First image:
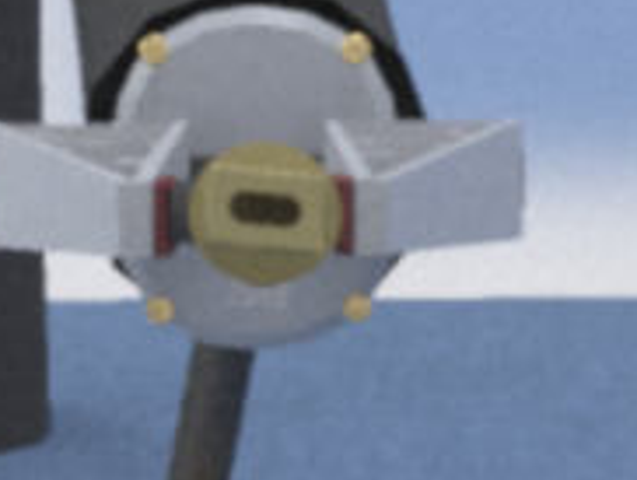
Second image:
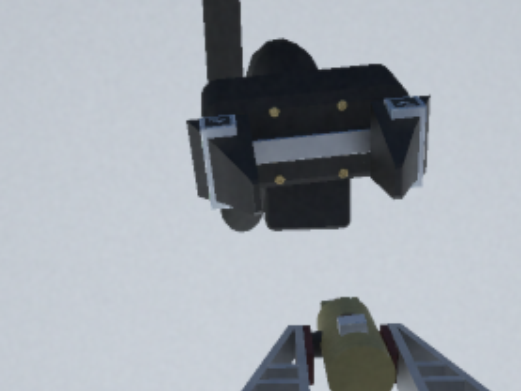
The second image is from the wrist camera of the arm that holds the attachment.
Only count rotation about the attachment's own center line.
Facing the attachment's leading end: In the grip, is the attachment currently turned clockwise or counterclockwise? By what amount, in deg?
clockwise, 6 degrees
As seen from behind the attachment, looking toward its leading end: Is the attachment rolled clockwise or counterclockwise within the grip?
counterclockwise
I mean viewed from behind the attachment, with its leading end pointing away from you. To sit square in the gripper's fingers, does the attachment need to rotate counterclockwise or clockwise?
clockwise
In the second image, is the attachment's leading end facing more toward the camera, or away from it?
away
